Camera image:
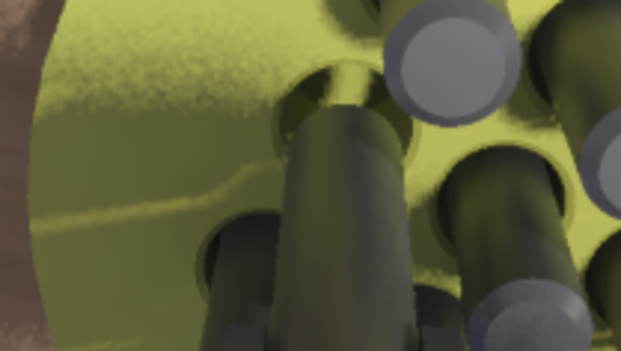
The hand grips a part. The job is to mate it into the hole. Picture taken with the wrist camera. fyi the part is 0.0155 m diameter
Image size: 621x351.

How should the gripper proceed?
It's lined up and straight, so guide it straight in.
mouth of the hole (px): (346, 131)
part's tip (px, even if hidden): (345, 152)
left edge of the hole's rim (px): (279, 130)
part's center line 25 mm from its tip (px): (344, 234)
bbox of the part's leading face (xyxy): [303, 112, 386, 190]
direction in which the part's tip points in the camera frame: [0.00, -0.49, 0.87]
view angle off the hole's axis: 22°
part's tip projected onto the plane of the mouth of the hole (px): (345, 123)
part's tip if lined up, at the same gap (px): (345, 160)
